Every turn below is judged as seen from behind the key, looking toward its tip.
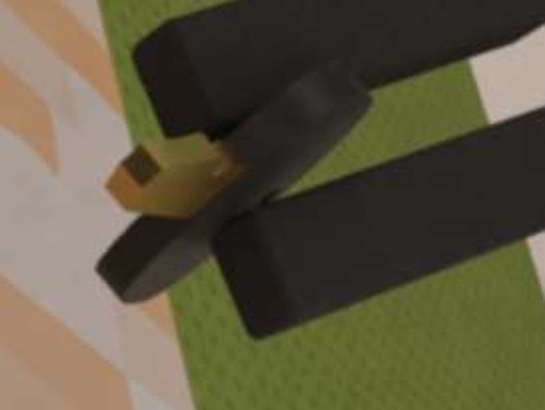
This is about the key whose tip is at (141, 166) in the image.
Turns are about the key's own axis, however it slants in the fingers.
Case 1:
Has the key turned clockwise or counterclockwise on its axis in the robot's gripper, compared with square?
clockwise
